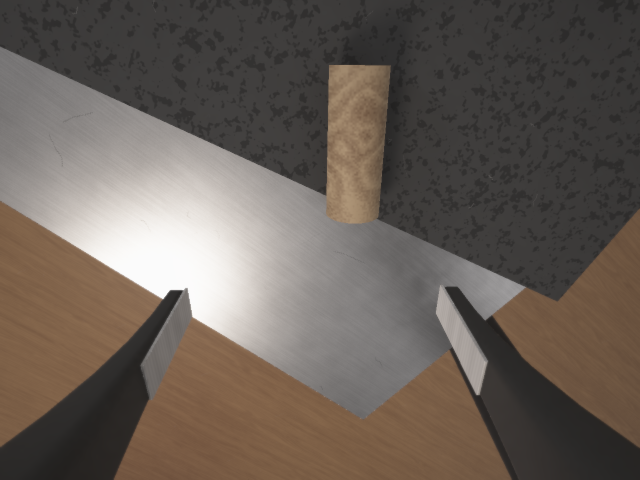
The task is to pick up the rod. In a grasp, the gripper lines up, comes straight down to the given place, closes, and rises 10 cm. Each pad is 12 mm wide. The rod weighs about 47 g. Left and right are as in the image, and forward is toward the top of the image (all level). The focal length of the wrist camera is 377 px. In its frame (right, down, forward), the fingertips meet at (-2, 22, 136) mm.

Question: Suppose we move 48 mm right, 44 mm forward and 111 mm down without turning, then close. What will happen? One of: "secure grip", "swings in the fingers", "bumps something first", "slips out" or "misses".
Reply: secure grip

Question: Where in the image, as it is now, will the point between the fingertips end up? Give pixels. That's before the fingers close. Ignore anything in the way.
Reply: (396, 128)
